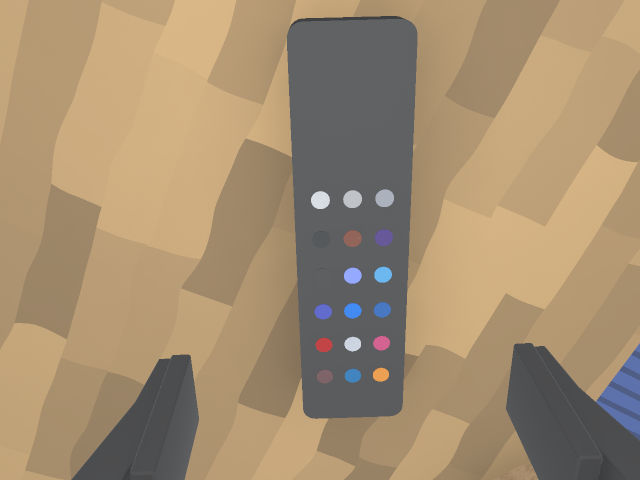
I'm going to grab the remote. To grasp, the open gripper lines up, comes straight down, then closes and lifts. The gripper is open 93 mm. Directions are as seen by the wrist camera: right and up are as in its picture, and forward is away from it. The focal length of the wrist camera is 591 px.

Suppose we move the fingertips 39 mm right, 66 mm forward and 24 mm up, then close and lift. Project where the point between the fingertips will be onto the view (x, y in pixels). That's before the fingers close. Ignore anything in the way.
(438, 284)

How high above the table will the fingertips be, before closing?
13 mm

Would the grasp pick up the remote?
No
